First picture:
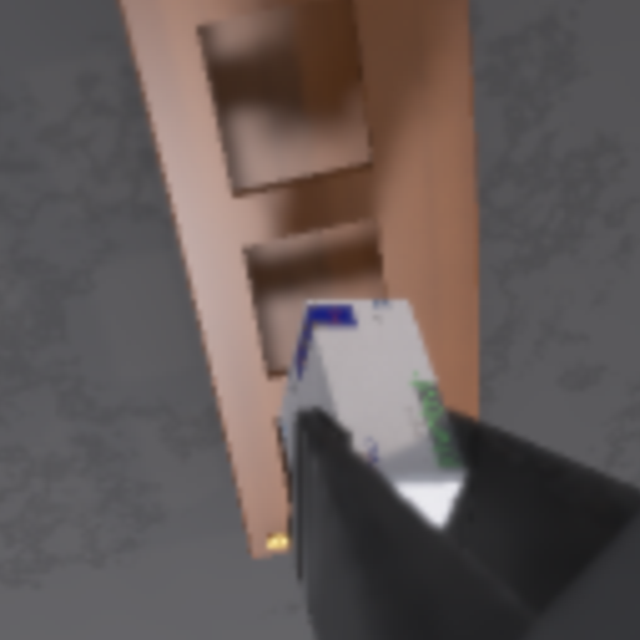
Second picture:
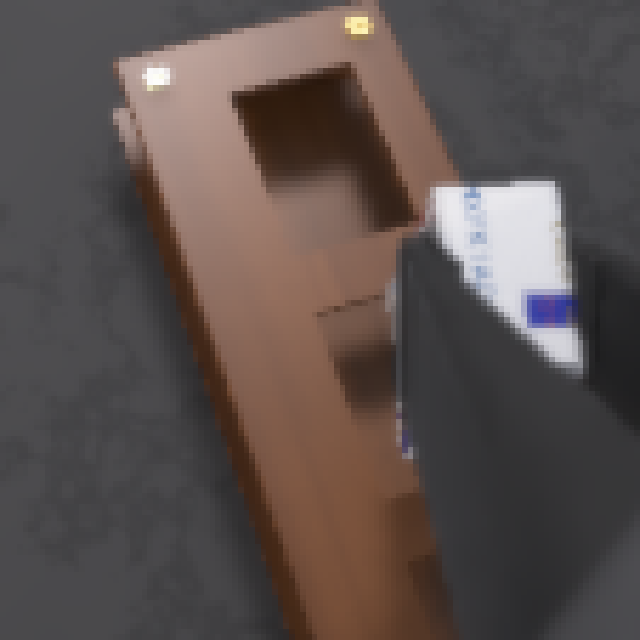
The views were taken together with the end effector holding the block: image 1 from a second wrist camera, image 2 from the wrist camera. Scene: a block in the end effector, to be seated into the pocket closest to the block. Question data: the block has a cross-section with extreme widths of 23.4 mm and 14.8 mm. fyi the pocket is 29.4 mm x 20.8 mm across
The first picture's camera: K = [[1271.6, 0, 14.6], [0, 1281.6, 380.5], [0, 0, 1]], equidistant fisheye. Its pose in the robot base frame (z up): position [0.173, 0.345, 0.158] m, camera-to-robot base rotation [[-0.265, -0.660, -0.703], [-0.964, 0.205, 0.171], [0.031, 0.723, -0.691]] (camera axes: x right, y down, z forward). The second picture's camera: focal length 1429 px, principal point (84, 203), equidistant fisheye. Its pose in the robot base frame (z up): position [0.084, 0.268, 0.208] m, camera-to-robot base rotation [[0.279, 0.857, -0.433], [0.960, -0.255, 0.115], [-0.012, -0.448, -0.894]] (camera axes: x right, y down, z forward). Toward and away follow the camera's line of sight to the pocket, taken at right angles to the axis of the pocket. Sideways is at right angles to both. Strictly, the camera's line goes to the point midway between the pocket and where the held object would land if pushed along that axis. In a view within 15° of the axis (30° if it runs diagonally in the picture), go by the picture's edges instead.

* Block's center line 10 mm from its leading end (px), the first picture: (354, 406)
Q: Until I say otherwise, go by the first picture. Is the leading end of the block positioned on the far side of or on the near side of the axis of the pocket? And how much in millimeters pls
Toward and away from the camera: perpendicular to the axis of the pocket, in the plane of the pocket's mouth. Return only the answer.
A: Near side, 4.1 mm
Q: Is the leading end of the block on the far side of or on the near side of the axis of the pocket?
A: Near side
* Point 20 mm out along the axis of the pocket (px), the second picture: (445, 333)
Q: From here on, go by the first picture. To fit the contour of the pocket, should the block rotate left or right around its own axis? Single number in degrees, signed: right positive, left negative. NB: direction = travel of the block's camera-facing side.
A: -16
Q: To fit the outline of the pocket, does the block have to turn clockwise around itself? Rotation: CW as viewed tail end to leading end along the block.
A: No
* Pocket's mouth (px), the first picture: (320, 303)
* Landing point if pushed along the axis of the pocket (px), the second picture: (424, 411)
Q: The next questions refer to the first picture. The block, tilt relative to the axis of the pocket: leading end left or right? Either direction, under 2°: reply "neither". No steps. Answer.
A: neither
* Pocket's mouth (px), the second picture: (415, 384)
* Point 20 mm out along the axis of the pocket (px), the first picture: (347, 398)
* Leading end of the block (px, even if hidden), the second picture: (447, 374)
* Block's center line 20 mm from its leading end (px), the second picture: (483, 317)
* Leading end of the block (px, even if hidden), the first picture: (339, 354)
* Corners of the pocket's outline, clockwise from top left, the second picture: (313, 313), (443, 275), (517, 456), (383, 500)
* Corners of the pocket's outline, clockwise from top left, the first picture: (241, 247), (378, 217), (390, 354), (266, 380)
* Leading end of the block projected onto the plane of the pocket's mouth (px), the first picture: (319, 283)
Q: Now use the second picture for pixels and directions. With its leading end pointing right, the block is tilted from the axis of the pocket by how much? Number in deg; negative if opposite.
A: 0
